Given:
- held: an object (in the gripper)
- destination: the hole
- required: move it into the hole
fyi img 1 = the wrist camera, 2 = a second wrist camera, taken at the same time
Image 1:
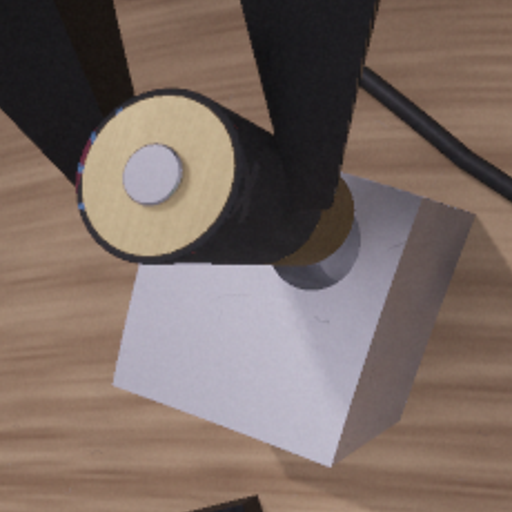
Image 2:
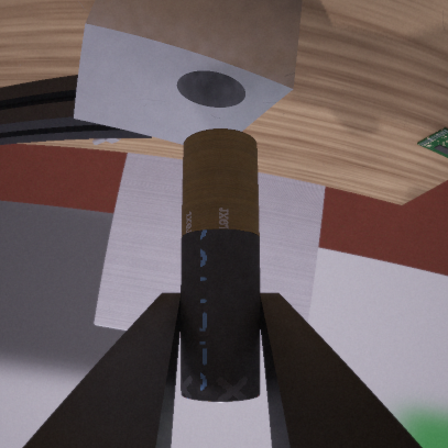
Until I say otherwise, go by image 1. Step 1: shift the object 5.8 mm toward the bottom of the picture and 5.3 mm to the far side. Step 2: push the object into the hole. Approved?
No. Tilt the object's rear end 2° toward the bottom of the picture and 9° to the far side, pivoting on its leading end. Then make that move, and guide it straight in.
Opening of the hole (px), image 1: (313, 242)
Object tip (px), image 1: (300, 213)
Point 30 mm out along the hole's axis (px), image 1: (252, 240)
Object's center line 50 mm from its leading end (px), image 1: (213, 189)
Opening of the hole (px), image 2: (211, 90)
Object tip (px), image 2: (220, 144)
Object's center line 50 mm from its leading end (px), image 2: (220, 320)
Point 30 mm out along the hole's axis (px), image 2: (194, 175)
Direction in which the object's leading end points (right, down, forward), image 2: [0.00, -1.00, 0.05]
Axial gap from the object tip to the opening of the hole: 21.2 mm
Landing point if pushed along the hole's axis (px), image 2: (231, 84)
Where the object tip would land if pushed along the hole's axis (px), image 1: (339, 218)
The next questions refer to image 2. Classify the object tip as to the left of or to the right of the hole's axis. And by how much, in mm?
Right, 5.7 mm
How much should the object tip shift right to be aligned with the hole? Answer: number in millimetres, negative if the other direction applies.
-5.7
